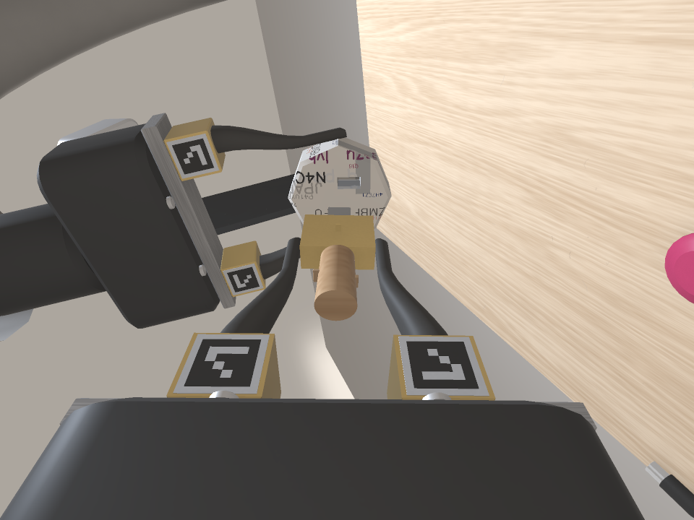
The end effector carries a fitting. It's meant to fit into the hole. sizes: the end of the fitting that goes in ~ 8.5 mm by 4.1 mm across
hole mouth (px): (348, 183)
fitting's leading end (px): (339, 211)
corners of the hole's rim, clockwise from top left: (337, 177), (360, 176), (360, 188), (337, 189)
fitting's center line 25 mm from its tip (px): (338, 249)
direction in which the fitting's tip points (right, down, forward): [0.00, -0.60, 0.80]
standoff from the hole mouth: 21.7 mm
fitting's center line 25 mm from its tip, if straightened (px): (338, 246)
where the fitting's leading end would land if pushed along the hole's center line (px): (340, 188)
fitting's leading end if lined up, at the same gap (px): (349, 205)

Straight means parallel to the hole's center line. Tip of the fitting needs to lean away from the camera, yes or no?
Yes

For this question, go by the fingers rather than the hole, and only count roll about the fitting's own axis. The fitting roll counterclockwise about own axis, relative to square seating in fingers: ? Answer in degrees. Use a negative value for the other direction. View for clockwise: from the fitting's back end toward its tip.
0

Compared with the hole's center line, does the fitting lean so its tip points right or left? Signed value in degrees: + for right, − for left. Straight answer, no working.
0

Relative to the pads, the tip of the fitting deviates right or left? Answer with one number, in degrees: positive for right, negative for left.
0

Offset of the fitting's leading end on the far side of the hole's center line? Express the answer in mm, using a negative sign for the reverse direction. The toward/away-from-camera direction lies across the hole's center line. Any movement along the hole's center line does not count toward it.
2.5

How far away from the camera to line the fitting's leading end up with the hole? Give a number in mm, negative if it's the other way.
-2.5

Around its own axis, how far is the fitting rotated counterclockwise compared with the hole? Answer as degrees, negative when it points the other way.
-2
